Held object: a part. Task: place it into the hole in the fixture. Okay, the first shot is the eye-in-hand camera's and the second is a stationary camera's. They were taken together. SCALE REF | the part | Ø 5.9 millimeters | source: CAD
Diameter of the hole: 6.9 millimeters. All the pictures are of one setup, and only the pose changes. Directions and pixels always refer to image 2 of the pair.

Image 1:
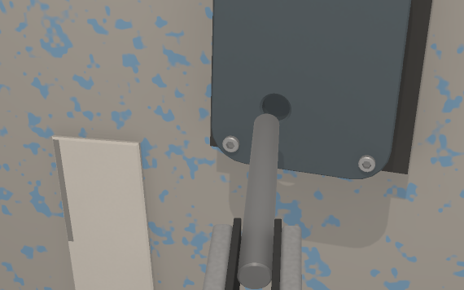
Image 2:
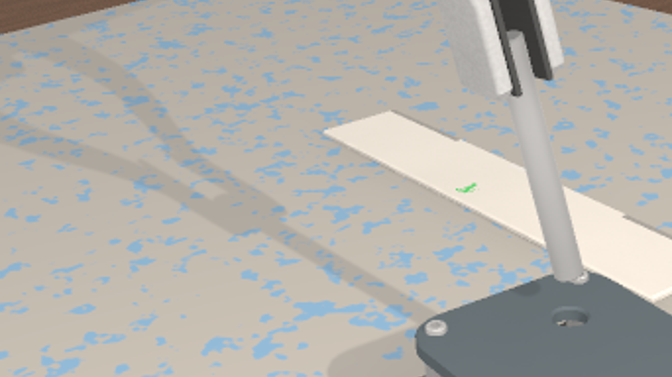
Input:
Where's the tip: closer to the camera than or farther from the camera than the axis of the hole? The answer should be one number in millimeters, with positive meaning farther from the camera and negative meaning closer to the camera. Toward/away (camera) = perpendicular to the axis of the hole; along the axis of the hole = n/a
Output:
0.0
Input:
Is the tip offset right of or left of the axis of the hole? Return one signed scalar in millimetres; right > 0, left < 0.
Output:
0.0
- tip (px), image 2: (569, 274)

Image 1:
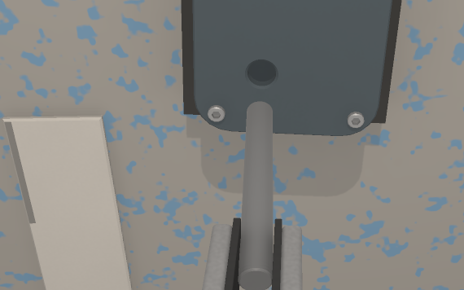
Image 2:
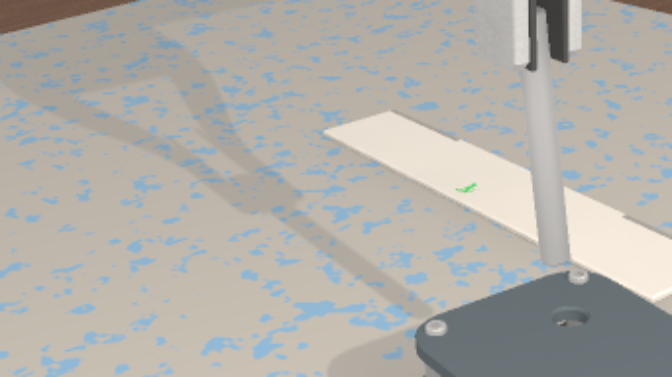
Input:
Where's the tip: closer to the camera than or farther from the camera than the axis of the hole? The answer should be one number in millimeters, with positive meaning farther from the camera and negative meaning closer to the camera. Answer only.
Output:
3.1
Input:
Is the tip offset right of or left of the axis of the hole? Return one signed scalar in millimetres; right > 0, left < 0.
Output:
-2.6
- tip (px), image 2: (555, 260)

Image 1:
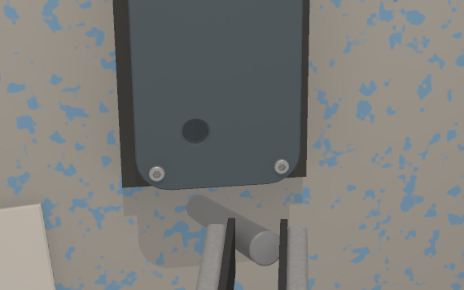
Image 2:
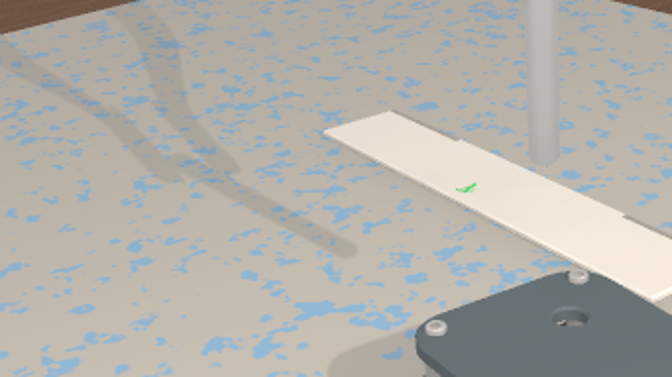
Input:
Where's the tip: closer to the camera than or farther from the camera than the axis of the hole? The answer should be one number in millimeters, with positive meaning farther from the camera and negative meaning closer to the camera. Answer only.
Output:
7.0
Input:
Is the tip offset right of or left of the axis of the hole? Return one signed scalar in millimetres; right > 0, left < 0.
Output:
-4.4
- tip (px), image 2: (544, 156)
